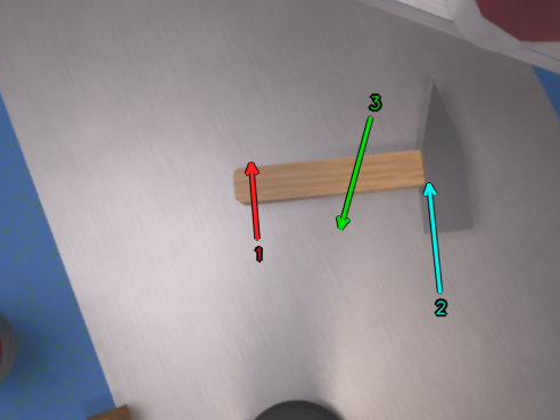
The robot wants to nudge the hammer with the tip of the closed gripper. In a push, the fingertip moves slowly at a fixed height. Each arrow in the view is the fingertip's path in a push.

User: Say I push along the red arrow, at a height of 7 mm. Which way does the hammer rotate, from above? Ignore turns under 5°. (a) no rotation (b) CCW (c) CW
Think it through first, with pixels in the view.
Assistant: The push goes from [257, 238] to [251, 164].
In the view, it goes mostly up.
The center of mass is at [431, 172].
The push's line passes left of the center of mass.
Pushing up, left of the center of mass, turns it clockwise.
Answer: c
